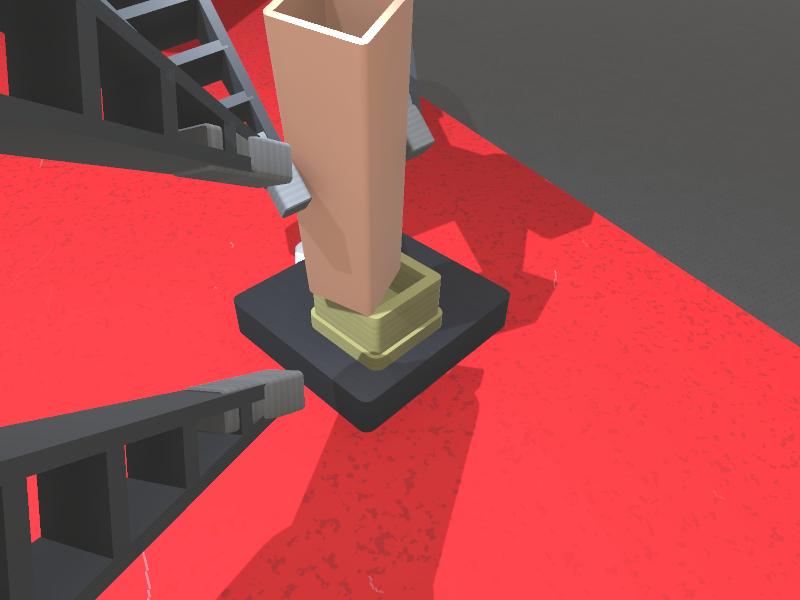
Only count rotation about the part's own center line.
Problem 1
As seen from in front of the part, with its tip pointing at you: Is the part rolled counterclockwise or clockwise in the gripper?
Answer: clockwise
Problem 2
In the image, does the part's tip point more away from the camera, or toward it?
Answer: away
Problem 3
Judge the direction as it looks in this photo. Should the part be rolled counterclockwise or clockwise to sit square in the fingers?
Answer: clockwise
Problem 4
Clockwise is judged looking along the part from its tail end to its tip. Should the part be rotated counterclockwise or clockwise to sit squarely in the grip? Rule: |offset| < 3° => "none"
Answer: clockwise
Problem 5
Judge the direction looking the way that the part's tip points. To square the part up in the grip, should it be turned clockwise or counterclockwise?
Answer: clockwise
